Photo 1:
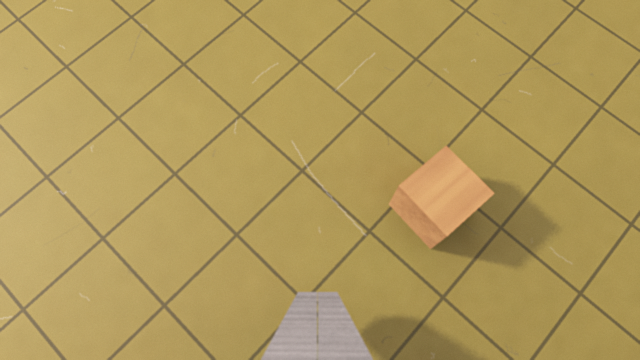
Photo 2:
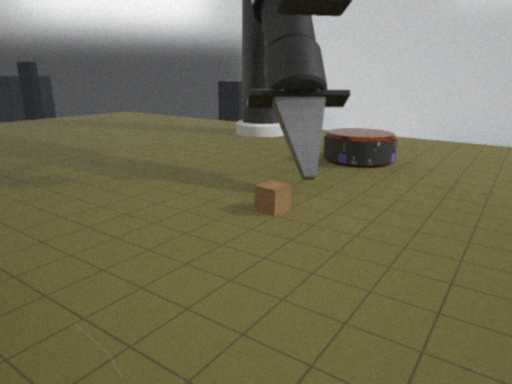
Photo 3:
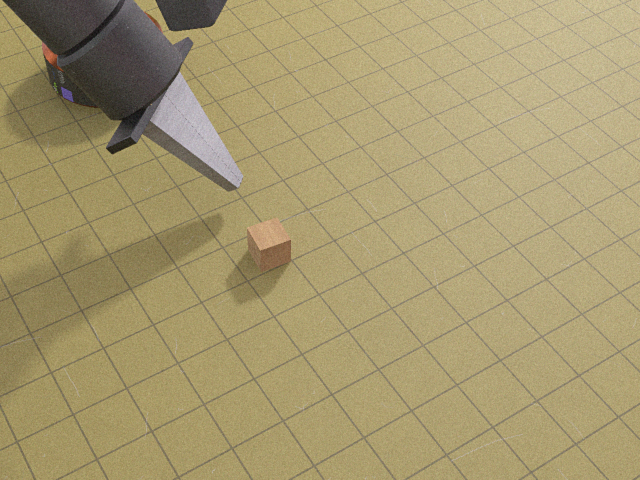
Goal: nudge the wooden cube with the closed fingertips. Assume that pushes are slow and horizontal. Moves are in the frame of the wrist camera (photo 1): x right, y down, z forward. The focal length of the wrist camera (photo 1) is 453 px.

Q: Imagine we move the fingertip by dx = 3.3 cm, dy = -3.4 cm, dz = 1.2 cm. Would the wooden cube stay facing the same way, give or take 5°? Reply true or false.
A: false

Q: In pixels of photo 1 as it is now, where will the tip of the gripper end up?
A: (425, 183)
